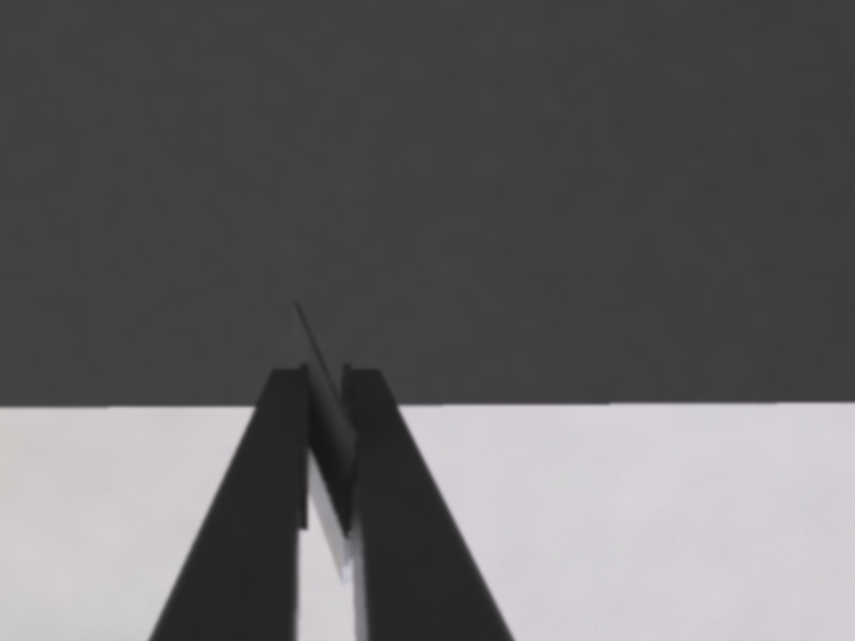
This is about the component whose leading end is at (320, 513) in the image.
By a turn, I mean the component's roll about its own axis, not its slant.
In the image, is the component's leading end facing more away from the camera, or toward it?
Away

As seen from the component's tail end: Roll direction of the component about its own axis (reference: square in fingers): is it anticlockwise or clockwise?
Anticlockwise
